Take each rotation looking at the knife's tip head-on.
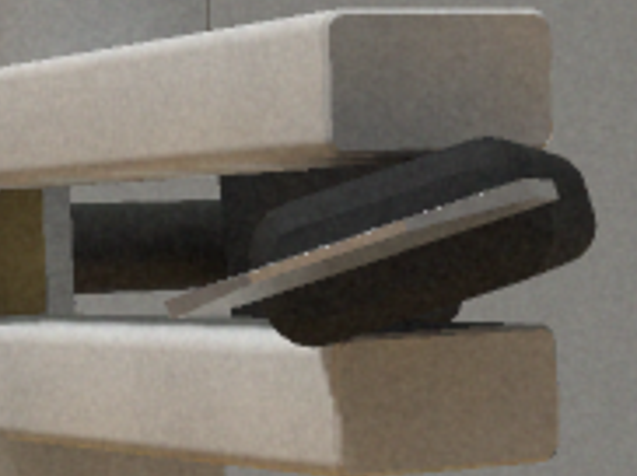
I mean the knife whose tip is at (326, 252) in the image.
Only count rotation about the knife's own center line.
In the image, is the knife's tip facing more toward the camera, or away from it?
toward
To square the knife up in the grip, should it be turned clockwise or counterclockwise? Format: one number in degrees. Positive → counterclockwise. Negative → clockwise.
-16
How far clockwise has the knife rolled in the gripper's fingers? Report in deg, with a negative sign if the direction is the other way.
-16
